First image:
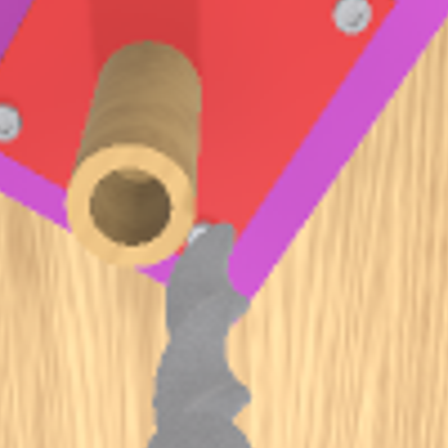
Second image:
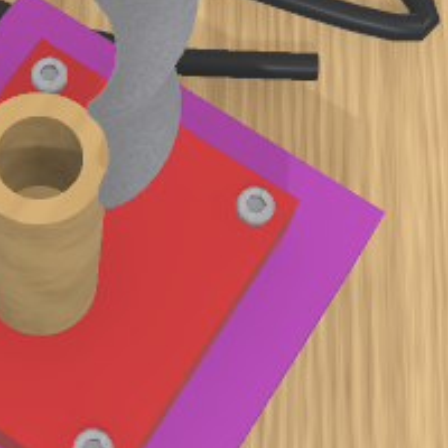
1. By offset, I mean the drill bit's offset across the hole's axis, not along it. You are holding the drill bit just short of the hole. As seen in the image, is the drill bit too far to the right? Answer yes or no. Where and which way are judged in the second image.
Yes
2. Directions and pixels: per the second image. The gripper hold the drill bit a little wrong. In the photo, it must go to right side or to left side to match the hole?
Left side
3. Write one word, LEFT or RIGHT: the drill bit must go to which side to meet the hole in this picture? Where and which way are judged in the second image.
LEFT
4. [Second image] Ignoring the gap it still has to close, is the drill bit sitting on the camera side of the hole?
Yes
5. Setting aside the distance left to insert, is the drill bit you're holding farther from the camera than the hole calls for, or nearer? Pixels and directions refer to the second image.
Nearer
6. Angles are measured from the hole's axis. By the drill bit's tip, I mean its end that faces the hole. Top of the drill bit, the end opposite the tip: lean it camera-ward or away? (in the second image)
Camera-ward
